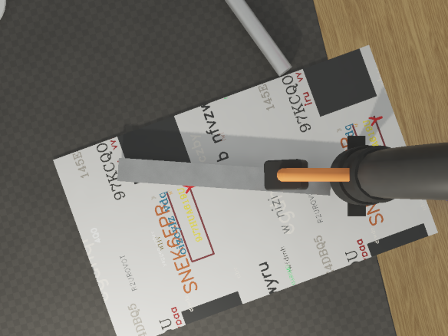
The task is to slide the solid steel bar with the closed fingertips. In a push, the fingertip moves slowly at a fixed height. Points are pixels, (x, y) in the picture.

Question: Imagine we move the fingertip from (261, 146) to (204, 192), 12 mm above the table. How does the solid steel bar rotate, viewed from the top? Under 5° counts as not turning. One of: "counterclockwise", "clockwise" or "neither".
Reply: neither
